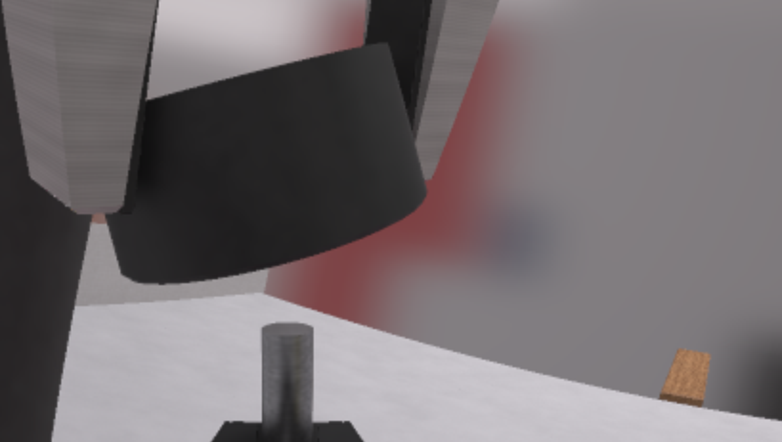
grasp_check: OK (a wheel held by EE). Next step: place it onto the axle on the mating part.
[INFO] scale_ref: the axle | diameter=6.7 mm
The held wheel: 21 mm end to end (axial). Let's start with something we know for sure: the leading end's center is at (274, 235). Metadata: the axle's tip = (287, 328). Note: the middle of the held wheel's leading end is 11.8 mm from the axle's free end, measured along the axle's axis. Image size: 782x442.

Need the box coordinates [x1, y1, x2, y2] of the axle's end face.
[261, 322, 313, 335]

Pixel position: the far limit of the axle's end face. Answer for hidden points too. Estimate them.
(287, 322)

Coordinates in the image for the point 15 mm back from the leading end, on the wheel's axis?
(245, 126)

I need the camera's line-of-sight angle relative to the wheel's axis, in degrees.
80.7

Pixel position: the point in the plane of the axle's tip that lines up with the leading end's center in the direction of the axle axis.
(275, 321)

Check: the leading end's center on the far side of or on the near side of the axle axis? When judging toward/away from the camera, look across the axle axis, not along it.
Far side

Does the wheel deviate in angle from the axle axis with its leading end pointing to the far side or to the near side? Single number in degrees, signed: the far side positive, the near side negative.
+0.8
